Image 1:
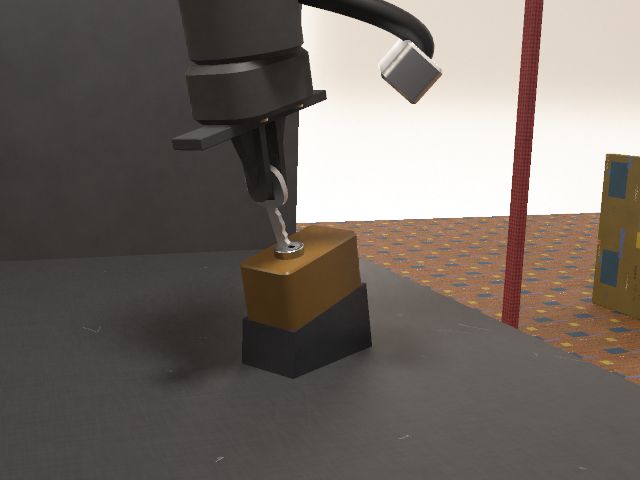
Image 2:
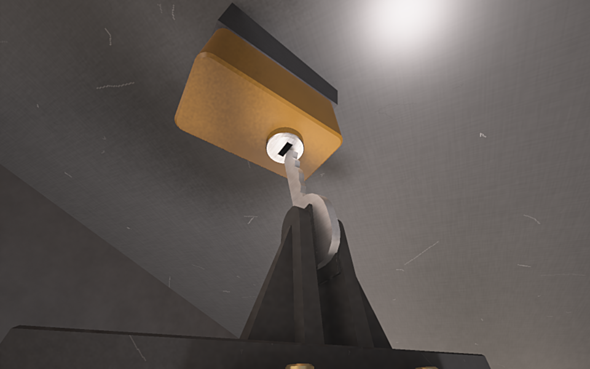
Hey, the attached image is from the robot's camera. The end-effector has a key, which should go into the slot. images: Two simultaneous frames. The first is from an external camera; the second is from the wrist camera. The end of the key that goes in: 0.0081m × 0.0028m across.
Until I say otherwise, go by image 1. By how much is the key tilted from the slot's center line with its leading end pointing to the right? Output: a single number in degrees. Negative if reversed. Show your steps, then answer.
Leading end at [285, 247]
30 mm back along its center line: [271, 203]
If it were straight, that would be at [279, 199]
The difference has a component of 8.4 px to the left
At about 1.74 px/mm, that's 8.4 / 1.74 = 4.8 mm
Its rear end leans asin(4.8 / 30) = 9° that way, so its leading end points to the right
So: +9
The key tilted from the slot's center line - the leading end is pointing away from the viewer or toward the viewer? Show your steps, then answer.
If it were straight, the key would be seen about 69° from end-on
It's seen about 63° from end-on
Its rear end leans 69 - 63 = 6° toward the viewer, so its leading end points away from the viewer
So: Away
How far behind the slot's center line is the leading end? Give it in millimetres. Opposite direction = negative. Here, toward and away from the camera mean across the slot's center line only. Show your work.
Image 1: leading end at [285, 247], slot at [288, 246]
Image 2: leading end at [290, 152], slot at [285, 149]
Let g be the gap along the axis, d the offset away from image 1's camera, and s the offset to the right in image 1
s ≈ -1.6 mm
In image 1 it looks -0.3 mm out along the axis: 0.94 g + 0.35 d = -0.3
In image 2 it looks 2.3 mm across the axis (right is positive): -0.99 d - 0.14 s = 2.3
Solving: g = 0.5 mm, d = -2.1 mm
So: -2.1
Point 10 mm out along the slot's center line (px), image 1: [286, 230]
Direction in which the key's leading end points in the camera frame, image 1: [0.25, 0.85, 0.46]
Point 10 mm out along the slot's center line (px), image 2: [285, 163]
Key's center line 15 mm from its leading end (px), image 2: [295, 176]
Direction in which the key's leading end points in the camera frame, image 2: [-0.18, -0.80, 0.57]
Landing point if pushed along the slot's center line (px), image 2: [290, 151]
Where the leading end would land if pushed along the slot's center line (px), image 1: [285, 248]
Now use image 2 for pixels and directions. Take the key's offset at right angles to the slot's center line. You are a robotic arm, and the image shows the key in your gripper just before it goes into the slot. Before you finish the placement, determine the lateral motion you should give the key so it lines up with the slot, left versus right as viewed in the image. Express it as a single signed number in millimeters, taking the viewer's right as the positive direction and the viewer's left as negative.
-2.3 mm
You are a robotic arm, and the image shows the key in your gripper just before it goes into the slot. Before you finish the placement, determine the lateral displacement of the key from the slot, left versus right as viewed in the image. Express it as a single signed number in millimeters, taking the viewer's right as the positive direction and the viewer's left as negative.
+2.3 mm
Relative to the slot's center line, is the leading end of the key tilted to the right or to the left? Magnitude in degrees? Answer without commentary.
Left, 8°
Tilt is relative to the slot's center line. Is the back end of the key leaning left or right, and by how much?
Right, 8°
